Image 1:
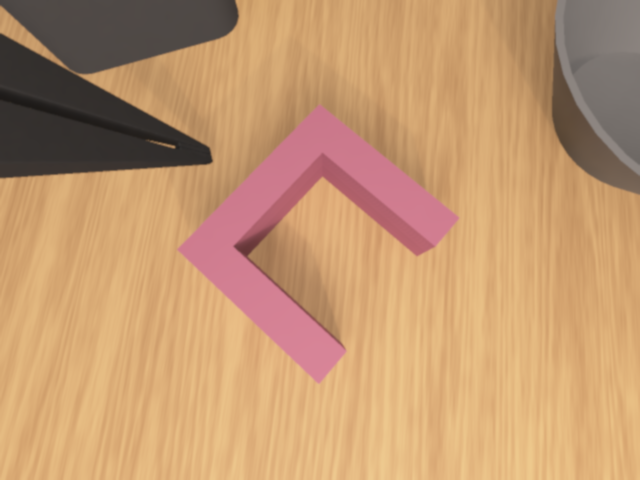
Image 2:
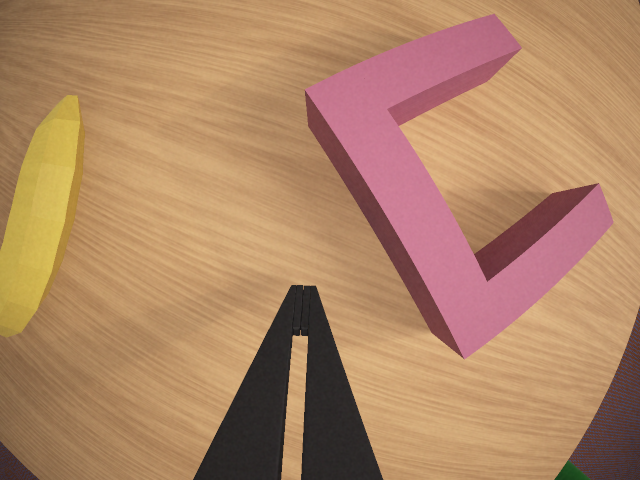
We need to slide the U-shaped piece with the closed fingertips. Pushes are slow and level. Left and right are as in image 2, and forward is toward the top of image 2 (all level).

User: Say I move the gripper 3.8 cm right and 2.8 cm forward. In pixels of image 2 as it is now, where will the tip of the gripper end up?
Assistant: [411, 209]

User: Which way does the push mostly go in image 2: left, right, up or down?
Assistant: right

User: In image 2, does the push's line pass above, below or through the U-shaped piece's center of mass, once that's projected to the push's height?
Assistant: Through it

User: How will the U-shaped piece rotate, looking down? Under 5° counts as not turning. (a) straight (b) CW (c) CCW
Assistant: a

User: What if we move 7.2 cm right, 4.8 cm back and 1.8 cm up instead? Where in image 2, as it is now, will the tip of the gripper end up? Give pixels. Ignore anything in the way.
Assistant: [499, 414]

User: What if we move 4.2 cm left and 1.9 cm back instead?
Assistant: [192, 335]

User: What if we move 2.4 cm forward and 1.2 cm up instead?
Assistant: [301, 215]

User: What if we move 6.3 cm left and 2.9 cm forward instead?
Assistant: [143, 208]
